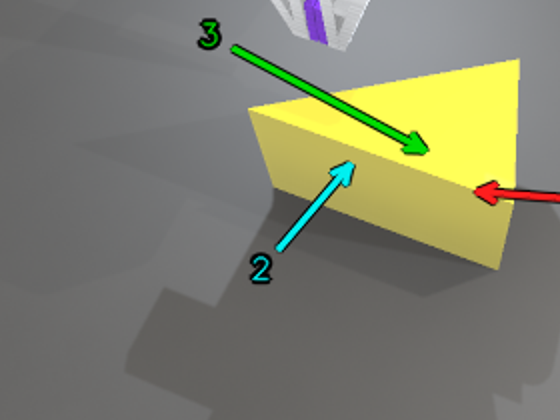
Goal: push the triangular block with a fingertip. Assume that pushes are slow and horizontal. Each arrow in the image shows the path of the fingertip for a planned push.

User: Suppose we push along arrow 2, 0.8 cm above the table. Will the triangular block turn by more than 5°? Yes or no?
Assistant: Yes
